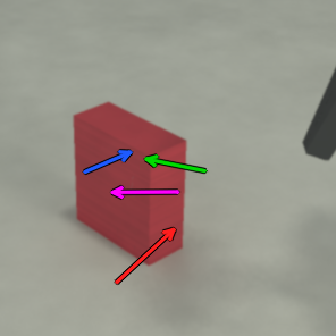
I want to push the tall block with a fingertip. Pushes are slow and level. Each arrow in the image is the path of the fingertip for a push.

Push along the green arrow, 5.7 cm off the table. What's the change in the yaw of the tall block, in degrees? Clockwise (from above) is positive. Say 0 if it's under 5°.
10
